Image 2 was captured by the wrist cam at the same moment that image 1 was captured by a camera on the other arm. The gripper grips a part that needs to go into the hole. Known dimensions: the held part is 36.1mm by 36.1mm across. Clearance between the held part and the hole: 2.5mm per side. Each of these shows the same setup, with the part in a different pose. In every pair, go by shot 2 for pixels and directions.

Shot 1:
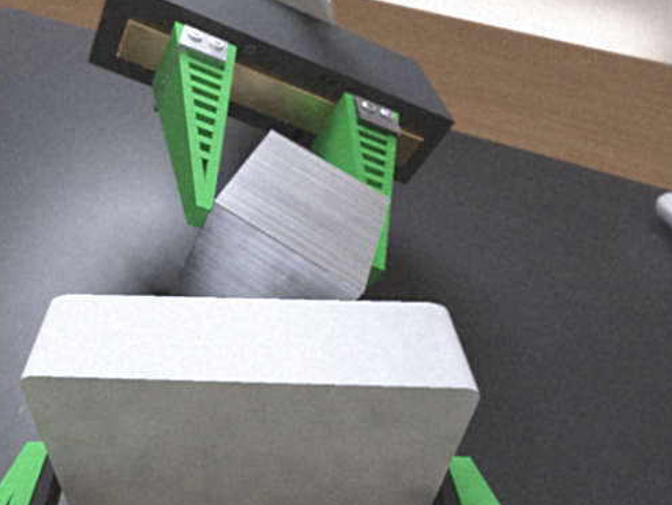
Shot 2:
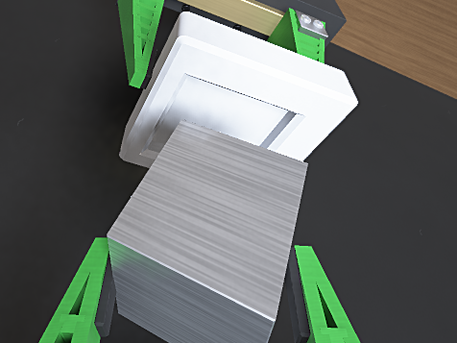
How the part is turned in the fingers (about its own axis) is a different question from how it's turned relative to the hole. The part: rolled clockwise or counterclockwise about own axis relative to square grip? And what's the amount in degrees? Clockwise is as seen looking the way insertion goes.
clockwise, 3°
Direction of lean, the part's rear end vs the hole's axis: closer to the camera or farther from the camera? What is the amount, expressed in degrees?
closer, 5°
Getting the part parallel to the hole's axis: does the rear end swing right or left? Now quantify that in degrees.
right, 21°
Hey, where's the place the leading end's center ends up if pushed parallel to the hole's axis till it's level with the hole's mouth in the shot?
[231, 124]

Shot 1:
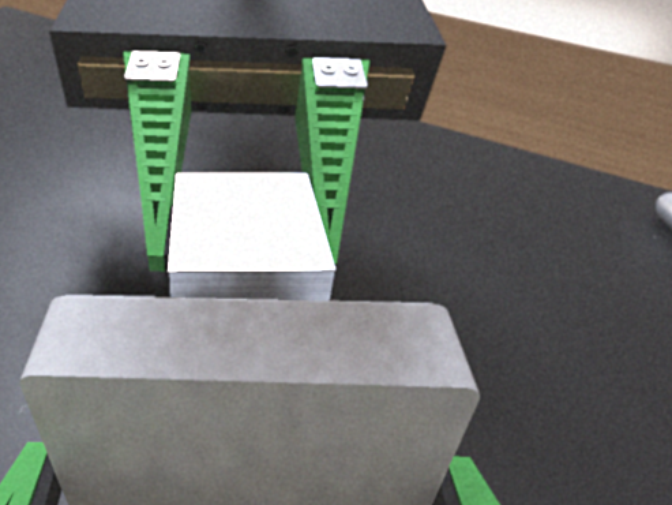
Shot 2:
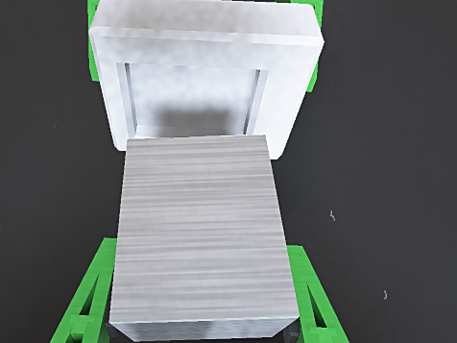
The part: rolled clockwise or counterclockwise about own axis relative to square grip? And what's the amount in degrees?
0°
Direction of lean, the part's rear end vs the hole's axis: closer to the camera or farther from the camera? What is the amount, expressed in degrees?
farther, 3°
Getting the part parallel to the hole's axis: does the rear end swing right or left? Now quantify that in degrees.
left, 4°
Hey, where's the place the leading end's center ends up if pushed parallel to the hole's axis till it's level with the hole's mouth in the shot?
[198, 111]

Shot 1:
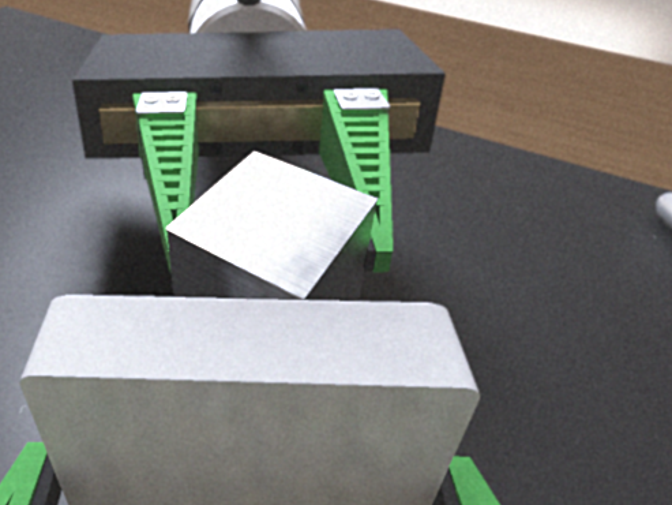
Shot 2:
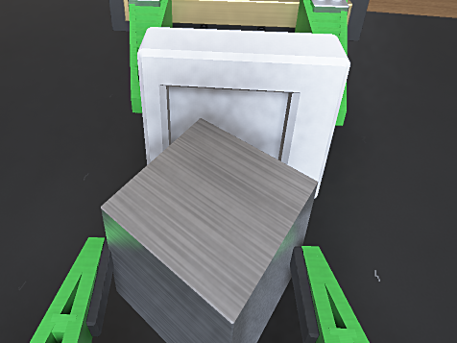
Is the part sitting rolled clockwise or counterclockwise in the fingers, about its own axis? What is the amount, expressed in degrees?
0°
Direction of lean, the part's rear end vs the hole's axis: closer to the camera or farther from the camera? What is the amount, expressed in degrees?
closer, 3°
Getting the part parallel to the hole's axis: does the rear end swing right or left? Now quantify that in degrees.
right, 33°
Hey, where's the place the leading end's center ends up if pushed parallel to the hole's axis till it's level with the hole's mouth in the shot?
[246, 136]

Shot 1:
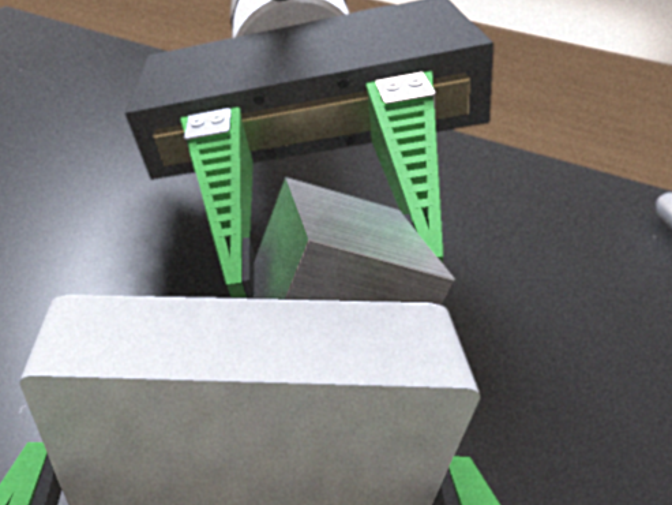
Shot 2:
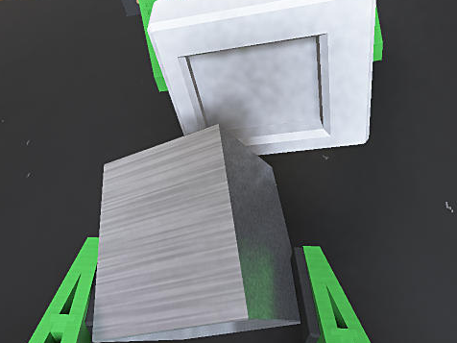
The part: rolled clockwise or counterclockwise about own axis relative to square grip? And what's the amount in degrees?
counterclockwise, 30°
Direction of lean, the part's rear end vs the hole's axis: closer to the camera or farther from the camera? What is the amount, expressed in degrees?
farther, 15°
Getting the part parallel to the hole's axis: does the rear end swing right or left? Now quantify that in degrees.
left, 6°
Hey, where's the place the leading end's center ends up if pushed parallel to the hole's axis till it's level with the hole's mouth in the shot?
[194, 110]

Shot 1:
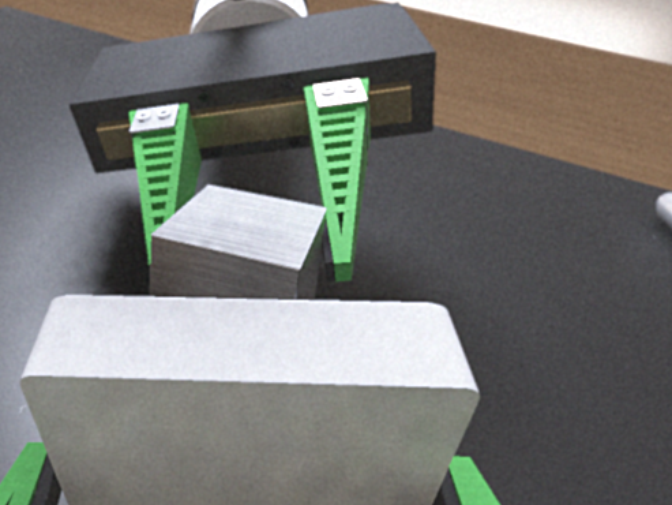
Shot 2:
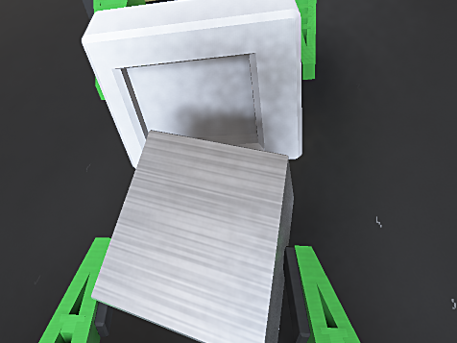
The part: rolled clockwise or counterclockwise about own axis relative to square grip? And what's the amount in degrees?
counterclockwise, 13°
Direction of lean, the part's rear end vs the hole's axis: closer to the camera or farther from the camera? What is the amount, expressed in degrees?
farther, 21°
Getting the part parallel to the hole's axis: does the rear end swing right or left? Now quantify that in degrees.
right, 14°
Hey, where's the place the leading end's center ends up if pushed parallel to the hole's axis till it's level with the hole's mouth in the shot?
[223, 109]
